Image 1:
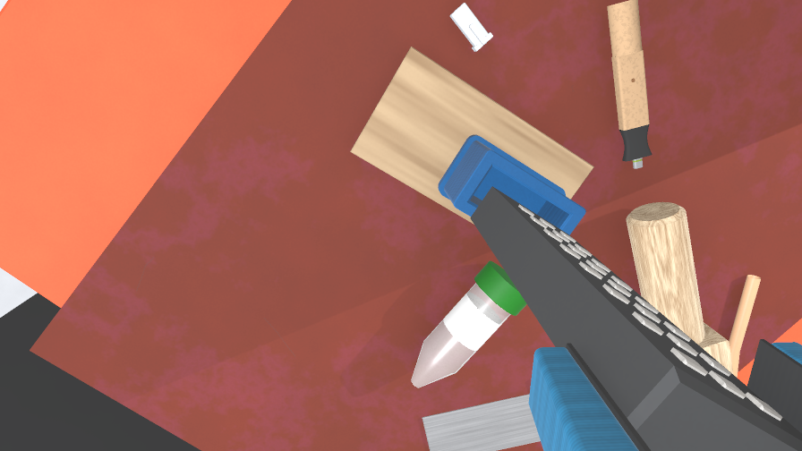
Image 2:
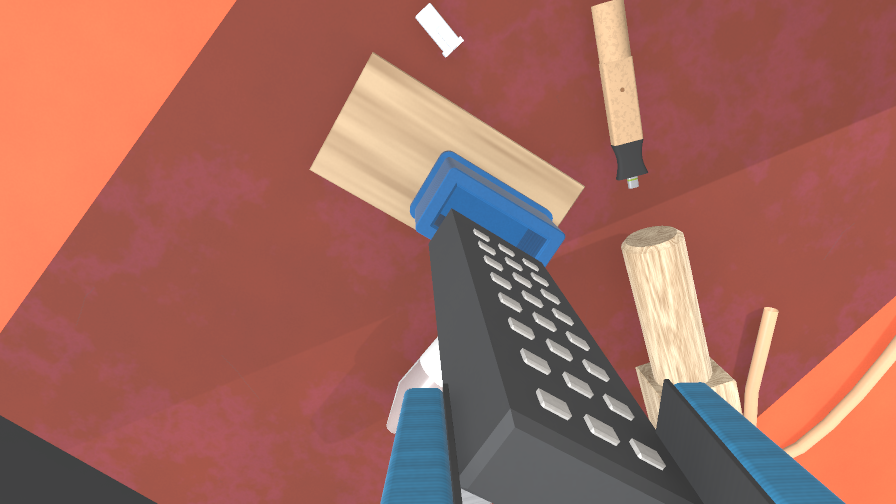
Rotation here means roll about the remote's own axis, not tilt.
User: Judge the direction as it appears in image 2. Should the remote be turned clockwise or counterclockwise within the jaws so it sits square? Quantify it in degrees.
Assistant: Counterclockwise, 31 deg
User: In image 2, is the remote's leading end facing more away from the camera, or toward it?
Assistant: Away
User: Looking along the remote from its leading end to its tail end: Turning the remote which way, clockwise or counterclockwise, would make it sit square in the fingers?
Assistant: Clockwise
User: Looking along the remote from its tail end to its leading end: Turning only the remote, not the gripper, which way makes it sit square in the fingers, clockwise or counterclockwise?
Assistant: Counterclockwise
